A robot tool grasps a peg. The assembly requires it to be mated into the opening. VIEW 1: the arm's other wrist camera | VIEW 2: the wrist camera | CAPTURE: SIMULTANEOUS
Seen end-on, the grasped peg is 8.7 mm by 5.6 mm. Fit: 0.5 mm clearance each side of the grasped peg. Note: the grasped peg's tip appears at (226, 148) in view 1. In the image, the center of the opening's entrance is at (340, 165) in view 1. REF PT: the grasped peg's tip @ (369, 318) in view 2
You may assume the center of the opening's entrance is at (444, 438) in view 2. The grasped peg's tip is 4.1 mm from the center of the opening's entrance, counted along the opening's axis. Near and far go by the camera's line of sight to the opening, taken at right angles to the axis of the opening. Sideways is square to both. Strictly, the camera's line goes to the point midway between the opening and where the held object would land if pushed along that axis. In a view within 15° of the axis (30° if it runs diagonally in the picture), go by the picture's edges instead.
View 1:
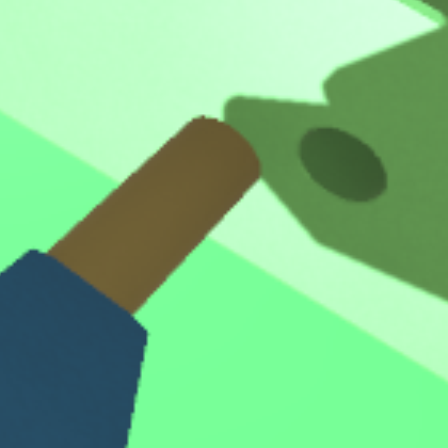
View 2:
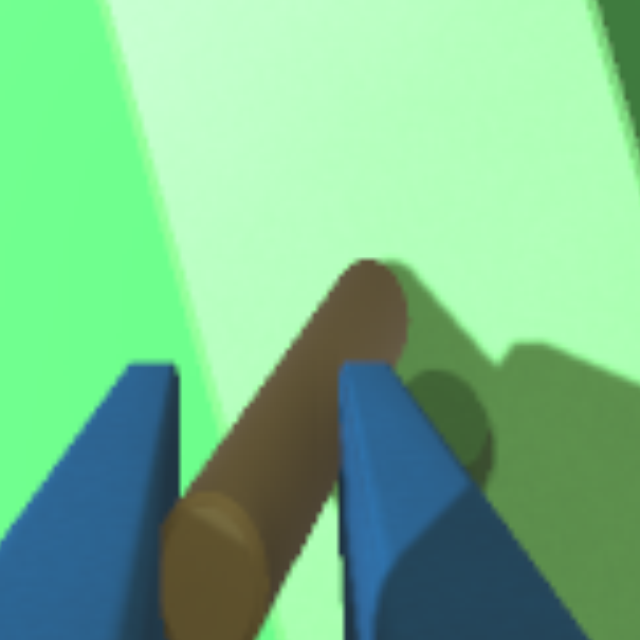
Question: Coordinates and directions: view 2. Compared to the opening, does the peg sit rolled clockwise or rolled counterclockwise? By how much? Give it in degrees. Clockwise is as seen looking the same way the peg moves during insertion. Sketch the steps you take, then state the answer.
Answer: Across its tip, its midline runs from (337, 317) to (401, 319)
Matched to the opening, that would run from (338, 326) to (400, 310)
So it's rolled about 16° clockwise
Answer: 16° clockwise
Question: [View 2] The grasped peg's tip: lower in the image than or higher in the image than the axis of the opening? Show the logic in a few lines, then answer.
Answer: Tip at (369, 318), opening at (444, 438)
Gap along the axis ≈ 4.1 mm
Pushed straight in, it lands at (370, 311)
Its miss has a component of 125.6 px up in the image
Scale that way ≈ 14.05 px/mm
Offset = 125.6 / 14.05 = 8.9 mm
Answer: Higher
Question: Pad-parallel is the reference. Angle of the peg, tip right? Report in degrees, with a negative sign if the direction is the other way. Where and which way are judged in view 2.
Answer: 10
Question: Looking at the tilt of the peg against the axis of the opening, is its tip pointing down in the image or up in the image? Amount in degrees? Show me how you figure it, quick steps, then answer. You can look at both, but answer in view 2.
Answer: Tip at (369, 318)
50 mm back along its center line: (235, 538)
If it were straight, that would be at (343, 433)
The difference has a component of 109.0 px down in the image
At about 20.25 px/mm, that's 109.0 / 20.25 = 5.4 mm
Its rear end leans asin(5.4 / 50) = 6° that way, so its tip points up in the image
Answer: 6° up
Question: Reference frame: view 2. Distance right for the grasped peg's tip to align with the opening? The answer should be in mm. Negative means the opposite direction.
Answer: 5.2
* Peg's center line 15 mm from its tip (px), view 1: (152, 222)
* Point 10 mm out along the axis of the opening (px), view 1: (298, 198)
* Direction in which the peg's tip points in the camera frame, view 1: [0.23, -0.43, 0.87]
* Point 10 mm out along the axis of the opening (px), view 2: (444, 462)
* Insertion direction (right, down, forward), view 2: [0.07, 0.01, 1.00]
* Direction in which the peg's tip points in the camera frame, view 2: [0.18, -0.10, 0.98]
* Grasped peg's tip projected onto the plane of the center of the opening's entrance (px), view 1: (245, 135)
